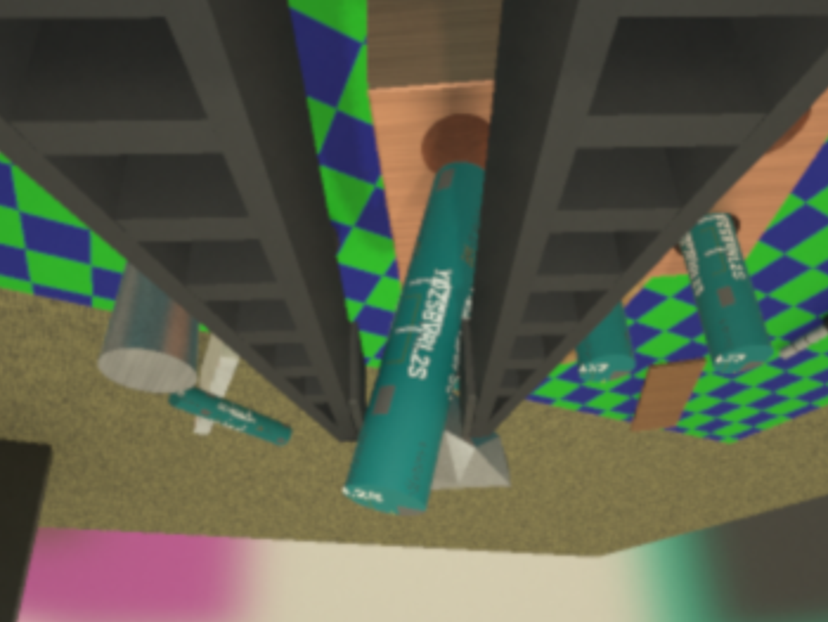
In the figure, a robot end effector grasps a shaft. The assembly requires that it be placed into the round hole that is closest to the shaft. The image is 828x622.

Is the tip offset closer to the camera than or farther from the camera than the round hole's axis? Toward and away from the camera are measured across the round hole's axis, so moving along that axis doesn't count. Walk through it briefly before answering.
Tip at (464, 190), round hole at (459, 148)
Gap along the axis ≈ 15.5 mm
Pushed straight in, it lands at (460, 143)
Its miss has a component of 5.3 px closer to the camera
Scale that way ≈ 3.4 px/mm
Offset = 5.3 / 3.4 = 1.6 mm
Final answer: Closer
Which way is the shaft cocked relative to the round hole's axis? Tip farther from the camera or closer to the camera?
Farther
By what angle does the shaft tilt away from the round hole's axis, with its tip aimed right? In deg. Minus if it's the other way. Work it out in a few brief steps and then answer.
Tip at (464, 190)
50 mm back along its center line: (419, 364)
If it were straight, that would be at (482, 372)
The difference has a component of 60.8 px left
At about 4.82 px/mm, that's 60.8 / 4.82 = 12.6 mm
Its rear end leans asin(12.6 / 50) = 15° that way, so its tip points right
Final answer: +15
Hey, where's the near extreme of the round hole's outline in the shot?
(456, 113)
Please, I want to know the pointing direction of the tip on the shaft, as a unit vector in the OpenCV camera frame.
[0.20, -0.90, 0.39]
